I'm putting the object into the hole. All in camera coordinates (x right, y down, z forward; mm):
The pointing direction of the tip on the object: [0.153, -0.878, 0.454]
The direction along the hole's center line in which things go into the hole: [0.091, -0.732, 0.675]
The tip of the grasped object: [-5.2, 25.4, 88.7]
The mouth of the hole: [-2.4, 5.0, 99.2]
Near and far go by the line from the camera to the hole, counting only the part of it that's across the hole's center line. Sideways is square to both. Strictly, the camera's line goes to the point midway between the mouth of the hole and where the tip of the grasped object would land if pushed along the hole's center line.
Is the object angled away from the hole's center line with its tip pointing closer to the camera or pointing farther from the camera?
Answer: closer
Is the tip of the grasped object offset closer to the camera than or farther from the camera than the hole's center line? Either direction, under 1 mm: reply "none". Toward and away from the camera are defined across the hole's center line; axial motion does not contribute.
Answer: farther
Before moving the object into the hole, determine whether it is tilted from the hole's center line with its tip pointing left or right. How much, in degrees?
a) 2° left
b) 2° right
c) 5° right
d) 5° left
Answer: b
